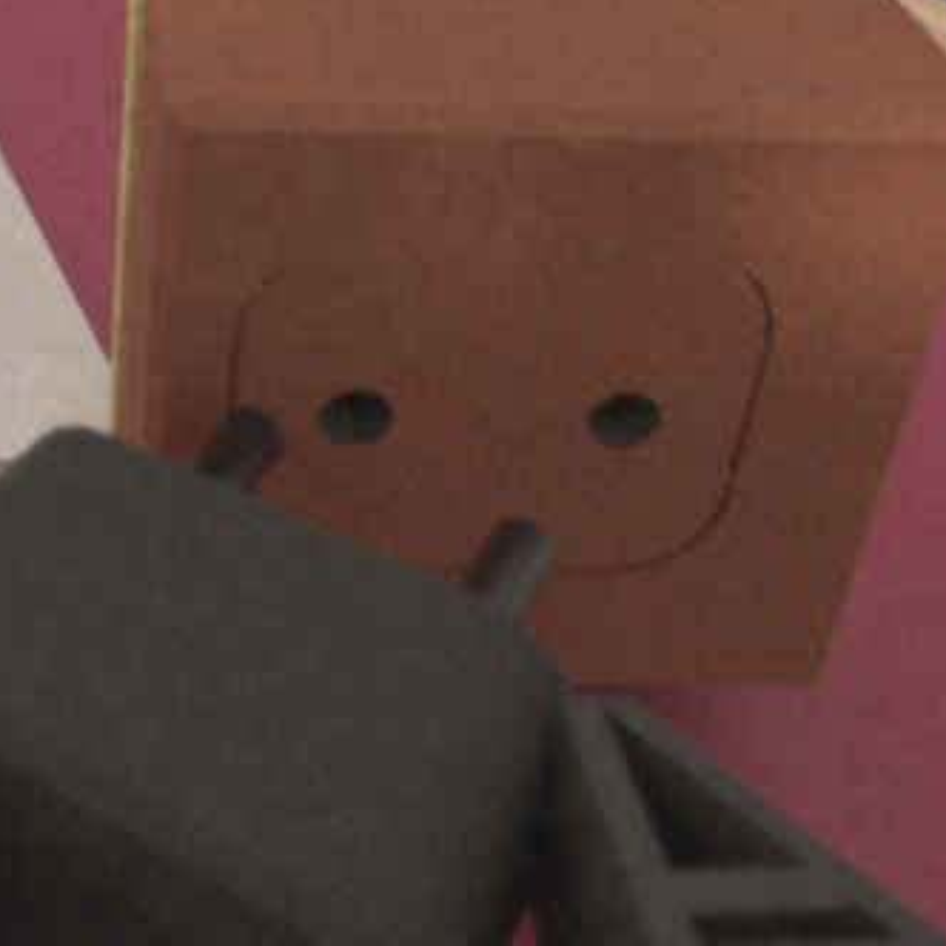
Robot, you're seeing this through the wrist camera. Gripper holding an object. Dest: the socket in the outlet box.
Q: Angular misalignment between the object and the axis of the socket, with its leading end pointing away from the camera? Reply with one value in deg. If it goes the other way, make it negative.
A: +16
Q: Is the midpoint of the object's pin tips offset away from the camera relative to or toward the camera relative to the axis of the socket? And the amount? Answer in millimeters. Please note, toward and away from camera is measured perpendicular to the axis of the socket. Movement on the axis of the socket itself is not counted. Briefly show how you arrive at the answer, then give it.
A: Leading end at (387, 484), socket at (489, 420)
Gap along the axis ≈ 7.3 mm
Pushed straight in, it lands at (369, 406)
Its miss has a component of 42.3 px toward the camera
Scale that way ≈ 10.84 px/mm
Offset = 42.3 / 10.84 = 3.9 mm
=> Toward, 3.9 mm
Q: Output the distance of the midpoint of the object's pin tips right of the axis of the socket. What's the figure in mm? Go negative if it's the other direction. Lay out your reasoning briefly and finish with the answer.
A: Leading end at (387, 484), socket at (489, 420)
Gap along the axis ≈ 7.3 mm
Pushed straight in, it lands at (369, 406)
Its miss has a component of 112.5 px left
Scale that way ≈ 14.41 px/mm
Offset = 112.5 / 14.41 = 7.8 mm
=> -7.8
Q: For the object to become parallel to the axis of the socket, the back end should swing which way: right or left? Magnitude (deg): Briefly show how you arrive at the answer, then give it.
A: Leading end at (387, 484)
30 mm back along its center line: (151, 814)
If it were straight, that would be at (494, 930)
The difference has a component of 303.5 px left
At about 19.52 px/mm, that's 303.5 / 19.52 = 15.5 mm
Its back end leans asin(15.5 / 30) = 31° that way, so its leading end points right
=> Right, 31°
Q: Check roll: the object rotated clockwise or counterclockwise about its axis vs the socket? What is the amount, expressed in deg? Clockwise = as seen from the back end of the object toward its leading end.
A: Counterclockwise, 2°
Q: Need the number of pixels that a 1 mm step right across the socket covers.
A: 14.4
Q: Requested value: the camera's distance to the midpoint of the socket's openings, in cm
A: 12.7 cm
